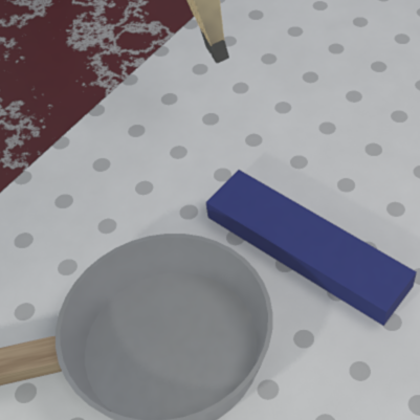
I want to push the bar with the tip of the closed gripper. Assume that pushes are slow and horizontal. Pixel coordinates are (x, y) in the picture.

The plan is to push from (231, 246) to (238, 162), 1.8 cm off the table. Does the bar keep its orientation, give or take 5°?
No.
